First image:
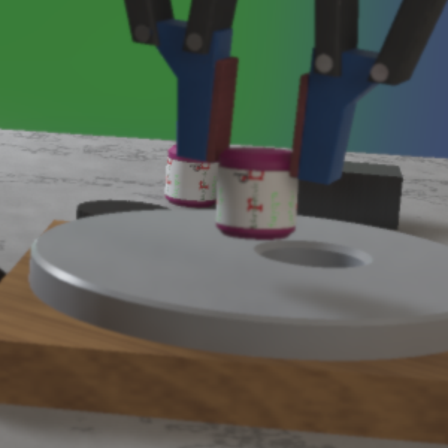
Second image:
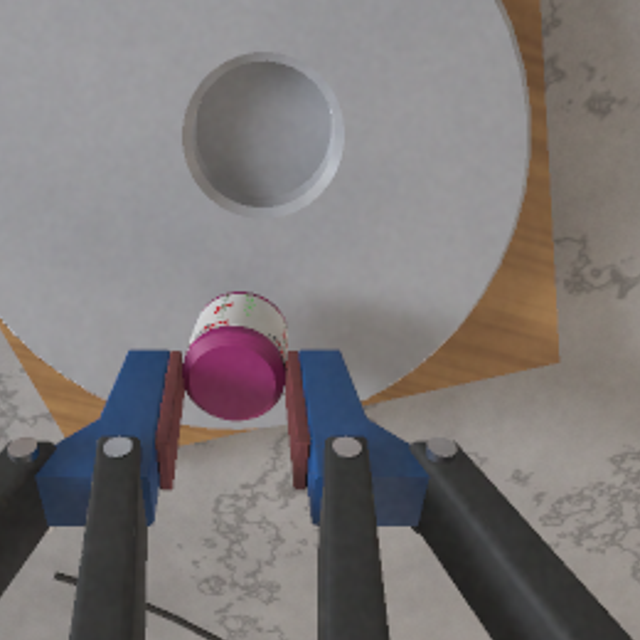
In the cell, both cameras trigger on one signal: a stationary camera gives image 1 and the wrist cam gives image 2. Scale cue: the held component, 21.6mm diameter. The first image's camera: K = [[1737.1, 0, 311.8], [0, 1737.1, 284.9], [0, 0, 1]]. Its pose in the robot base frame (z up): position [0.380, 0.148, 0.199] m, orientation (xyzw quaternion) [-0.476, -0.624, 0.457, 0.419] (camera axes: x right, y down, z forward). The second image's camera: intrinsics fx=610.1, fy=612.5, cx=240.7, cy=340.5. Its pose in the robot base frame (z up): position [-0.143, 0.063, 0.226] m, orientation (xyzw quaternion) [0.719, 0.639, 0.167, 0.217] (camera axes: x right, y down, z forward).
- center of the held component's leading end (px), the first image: [255, 235]
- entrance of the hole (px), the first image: [313, 253]
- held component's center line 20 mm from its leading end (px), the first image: [258, 161]
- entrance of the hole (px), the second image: [262, 141]
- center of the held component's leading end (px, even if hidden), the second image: [242, 330]
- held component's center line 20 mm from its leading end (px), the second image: [233, 375]
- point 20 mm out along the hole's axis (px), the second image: [262, 167]
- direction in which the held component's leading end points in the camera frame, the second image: [0.09, -0.48, 0.87]
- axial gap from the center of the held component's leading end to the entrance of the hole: 11.9 mm
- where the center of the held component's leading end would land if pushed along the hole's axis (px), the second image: [244, 306]
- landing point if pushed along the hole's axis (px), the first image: [251, 277]

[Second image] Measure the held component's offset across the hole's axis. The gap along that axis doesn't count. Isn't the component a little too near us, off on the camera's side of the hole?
No

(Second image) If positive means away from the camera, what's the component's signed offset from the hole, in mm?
+40.8 mm

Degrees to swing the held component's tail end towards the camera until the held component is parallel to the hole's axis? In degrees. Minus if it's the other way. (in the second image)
-2.7

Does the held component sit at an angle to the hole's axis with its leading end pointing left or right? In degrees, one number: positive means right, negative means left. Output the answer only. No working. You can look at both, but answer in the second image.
3.4

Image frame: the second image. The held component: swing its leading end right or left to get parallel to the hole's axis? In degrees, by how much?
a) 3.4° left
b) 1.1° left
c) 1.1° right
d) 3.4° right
a

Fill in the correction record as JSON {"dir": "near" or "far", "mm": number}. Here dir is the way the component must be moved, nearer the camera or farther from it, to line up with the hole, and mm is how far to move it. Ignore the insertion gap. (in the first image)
{"dir": "far", "mm": 37.3}

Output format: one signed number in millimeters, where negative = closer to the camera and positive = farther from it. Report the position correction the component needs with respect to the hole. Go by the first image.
37.3
